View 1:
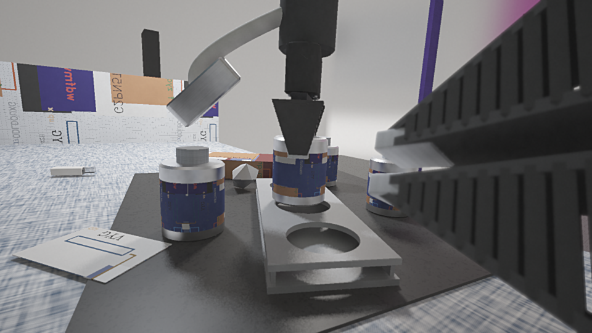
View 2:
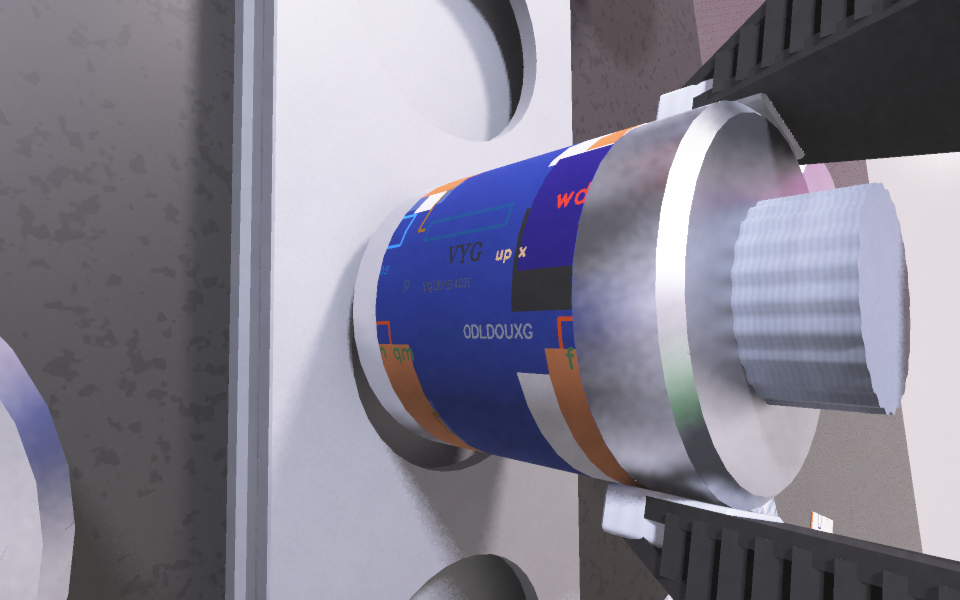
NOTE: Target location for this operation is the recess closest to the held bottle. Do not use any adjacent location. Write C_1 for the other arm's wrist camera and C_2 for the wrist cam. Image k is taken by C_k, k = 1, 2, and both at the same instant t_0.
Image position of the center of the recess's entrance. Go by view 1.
(303,204)

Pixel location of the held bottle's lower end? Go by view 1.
(298,198)

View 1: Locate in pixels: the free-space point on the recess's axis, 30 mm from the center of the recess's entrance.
(304,173)

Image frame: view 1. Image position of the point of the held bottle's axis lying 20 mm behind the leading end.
(299,178)

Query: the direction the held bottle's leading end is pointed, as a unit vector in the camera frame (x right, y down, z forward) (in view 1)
[-0.04, 0.98, 0.18]

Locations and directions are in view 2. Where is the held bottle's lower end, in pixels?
(458,313)

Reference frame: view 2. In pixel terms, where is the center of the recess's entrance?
(460,344)

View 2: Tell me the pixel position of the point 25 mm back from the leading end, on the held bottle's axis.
(553,310)

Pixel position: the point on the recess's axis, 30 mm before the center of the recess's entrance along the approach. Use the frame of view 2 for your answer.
(573,347)

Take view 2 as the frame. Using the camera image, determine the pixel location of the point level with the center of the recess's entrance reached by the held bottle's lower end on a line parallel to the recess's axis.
(447,314)

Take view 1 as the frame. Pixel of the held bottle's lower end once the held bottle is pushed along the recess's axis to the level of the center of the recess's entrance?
(297,202)

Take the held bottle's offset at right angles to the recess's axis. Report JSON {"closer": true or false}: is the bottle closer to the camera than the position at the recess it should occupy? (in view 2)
{"closer": true}

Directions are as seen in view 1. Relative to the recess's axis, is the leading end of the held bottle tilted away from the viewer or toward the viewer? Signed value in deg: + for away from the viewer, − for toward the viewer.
0.1
